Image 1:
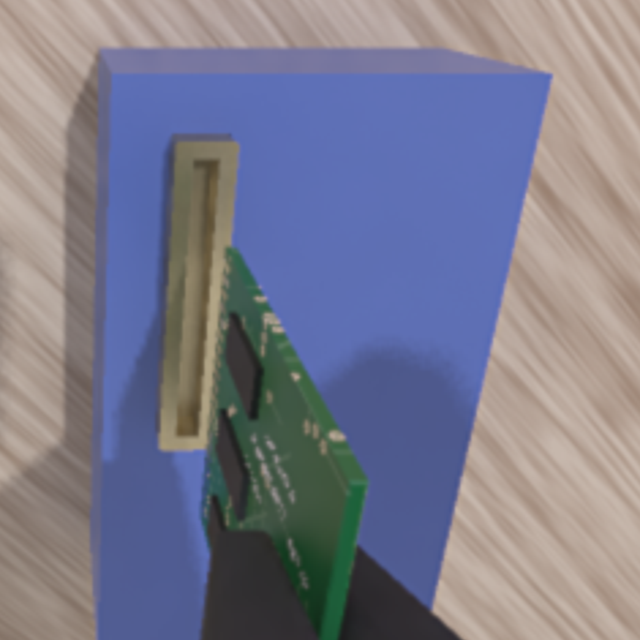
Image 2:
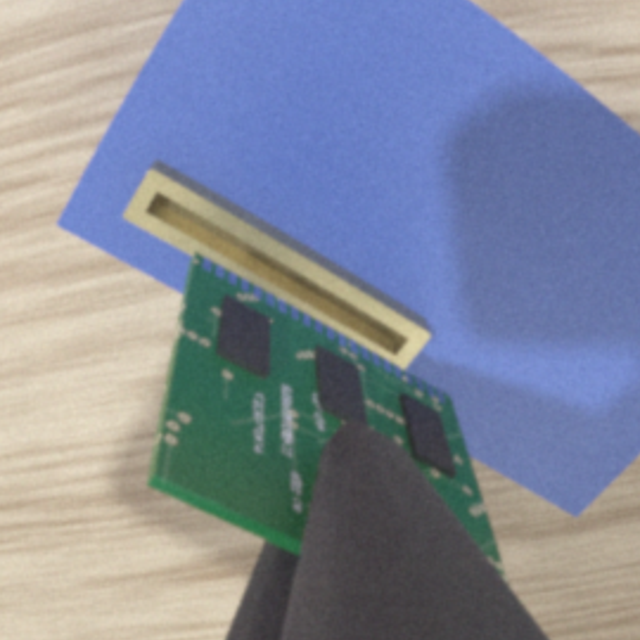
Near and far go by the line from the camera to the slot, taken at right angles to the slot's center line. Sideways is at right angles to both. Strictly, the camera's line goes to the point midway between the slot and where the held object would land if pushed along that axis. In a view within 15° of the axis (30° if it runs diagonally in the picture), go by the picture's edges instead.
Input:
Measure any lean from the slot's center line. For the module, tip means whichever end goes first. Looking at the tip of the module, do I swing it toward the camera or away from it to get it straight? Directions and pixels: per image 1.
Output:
Away
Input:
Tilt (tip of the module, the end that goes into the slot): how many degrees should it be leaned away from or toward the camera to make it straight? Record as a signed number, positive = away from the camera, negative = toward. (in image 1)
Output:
2°
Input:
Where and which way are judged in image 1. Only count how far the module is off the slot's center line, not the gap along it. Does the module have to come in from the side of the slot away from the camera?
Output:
Yes
